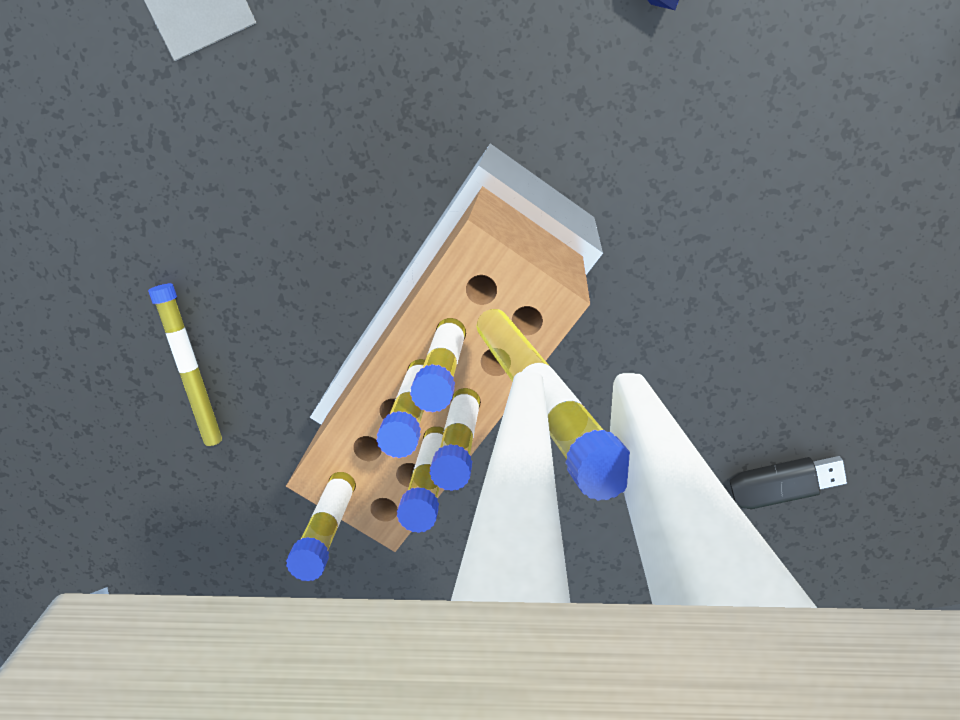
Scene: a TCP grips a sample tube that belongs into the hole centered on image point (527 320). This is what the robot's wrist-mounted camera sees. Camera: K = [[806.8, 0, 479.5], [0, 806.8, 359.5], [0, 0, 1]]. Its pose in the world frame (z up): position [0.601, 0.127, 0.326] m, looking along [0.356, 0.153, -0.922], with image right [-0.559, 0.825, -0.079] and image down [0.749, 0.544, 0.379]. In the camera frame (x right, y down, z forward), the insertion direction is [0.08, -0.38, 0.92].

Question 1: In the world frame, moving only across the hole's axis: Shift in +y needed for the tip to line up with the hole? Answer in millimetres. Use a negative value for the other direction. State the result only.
12.2

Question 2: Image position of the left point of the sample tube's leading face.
(477, 323)

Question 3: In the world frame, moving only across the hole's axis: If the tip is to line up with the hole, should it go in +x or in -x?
+x

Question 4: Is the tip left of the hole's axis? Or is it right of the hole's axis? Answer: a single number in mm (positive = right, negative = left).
-9.2

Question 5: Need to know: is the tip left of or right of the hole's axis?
Left

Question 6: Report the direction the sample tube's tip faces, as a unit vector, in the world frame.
[0.18, -0.25, -0.95]

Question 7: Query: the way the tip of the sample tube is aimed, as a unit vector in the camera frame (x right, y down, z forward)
[-0.24, -0.36, 0.90]

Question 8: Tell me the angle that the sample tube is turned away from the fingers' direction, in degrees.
15.0°

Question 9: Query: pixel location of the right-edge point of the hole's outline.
(542, 322)

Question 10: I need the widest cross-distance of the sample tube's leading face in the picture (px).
30 px

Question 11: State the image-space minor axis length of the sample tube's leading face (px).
27 px

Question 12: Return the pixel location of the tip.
(491, 323)

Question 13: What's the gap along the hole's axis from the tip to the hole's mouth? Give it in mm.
29.9 mm

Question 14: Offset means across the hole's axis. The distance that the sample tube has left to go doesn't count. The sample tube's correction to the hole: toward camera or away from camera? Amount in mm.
Away from camera, 8.7 mm.

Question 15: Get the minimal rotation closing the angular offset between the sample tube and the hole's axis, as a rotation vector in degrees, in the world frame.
[15, 10, 0]

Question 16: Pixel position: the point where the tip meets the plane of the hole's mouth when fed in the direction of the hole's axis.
(498, 287)

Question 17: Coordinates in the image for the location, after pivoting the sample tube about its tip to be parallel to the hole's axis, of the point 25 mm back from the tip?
(484, 361)

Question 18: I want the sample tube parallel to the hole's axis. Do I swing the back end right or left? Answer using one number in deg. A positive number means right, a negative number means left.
-18.0

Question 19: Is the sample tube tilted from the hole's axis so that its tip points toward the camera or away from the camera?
Away

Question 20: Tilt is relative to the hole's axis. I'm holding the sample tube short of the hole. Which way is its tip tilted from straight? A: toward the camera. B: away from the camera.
B
